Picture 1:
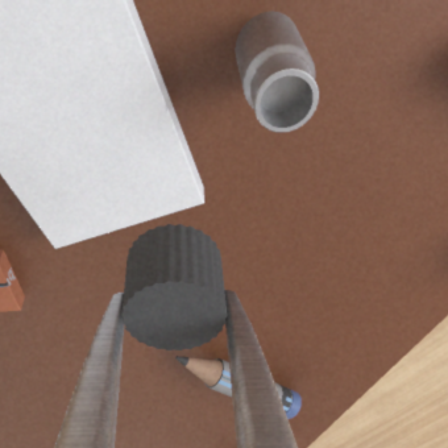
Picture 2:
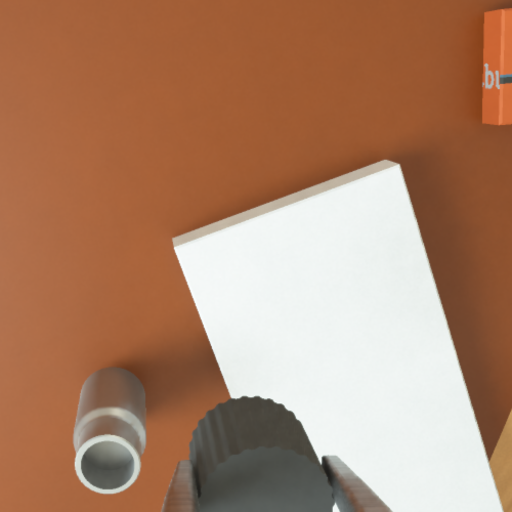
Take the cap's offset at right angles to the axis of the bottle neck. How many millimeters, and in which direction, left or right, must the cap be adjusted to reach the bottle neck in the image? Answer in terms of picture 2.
31.9 mm, left

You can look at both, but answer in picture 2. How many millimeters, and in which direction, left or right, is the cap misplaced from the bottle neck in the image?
31.9 mm, right

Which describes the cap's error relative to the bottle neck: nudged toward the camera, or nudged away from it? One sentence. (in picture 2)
It's nudged toward the camera.
